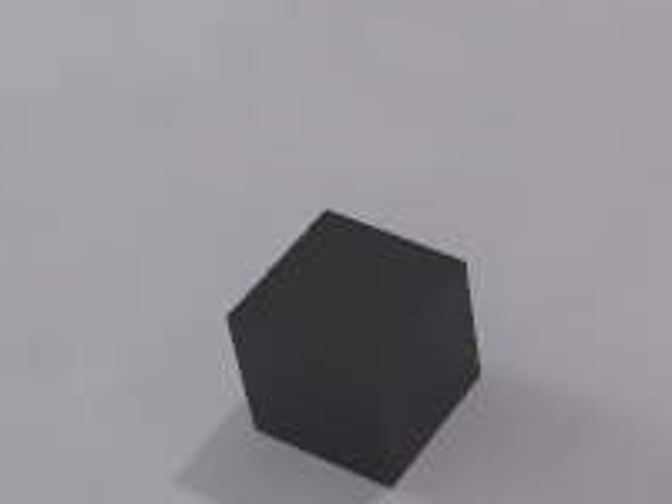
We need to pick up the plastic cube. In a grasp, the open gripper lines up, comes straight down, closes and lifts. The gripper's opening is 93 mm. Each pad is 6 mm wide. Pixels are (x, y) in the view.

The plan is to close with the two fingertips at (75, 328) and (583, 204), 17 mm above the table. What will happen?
It slips out as the fingers close.
